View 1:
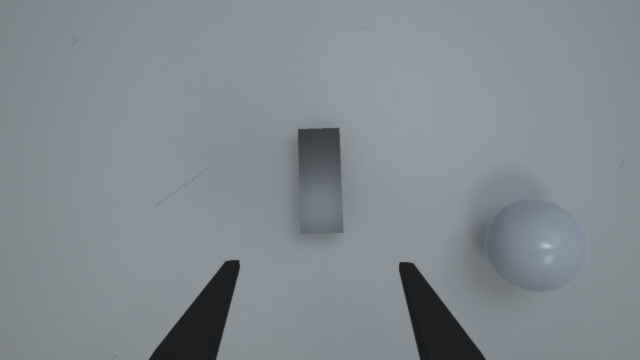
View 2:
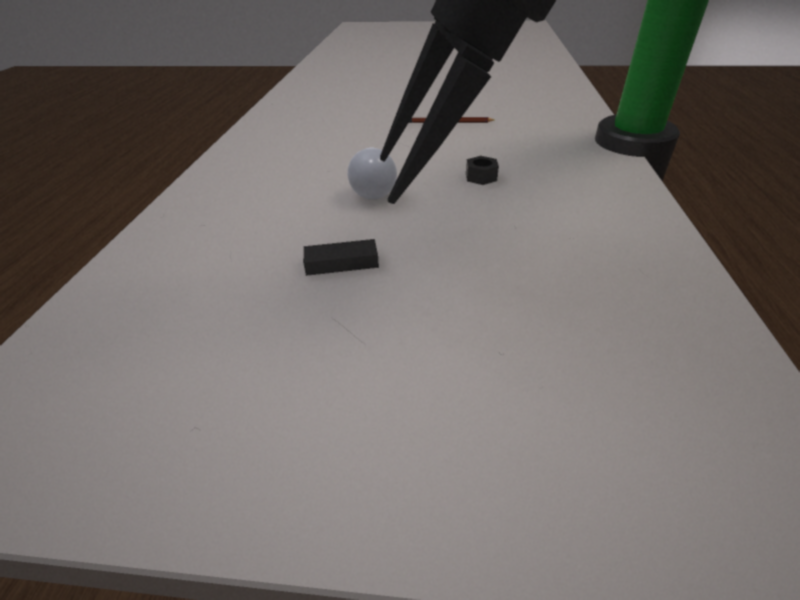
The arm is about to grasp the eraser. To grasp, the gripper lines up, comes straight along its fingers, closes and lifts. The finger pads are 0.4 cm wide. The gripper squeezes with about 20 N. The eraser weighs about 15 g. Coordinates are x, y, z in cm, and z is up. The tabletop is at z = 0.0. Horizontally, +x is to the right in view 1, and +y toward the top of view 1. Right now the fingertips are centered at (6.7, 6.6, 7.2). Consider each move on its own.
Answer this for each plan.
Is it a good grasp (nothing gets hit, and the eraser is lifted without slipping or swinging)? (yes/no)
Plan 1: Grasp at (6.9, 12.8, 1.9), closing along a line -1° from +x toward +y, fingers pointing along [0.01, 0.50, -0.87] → no
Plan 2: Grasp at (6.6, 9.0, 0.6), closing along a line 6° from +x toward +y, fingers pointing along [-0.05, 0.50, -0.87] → yes
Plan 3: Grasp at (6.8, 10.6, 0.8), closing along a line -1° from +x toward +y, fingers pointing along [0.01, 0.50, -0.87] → yes
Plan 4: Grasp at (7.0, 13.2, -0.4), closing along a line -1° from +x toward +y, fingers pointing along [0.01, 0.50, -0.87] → no
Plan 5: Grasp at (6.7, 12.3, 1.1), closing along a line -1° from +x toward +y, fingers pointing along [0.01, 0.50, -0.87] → yes
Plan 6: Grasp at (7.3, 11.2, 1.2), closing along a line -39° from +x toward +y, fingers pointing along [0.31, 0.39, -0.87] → no
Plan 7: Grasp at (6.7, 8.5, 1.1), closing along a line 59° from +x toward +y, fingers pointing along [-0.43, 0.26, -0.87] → no
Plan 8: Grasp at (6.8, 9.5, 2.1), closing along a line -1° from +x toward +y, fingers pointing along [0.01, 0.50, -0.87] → no
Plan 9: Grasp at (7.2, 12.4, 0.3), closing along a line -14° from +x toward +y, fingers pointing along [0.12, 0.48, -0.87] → yes
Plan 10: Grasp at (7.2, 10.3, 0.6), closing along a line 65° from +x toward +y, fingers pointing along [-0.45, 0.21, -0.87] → no
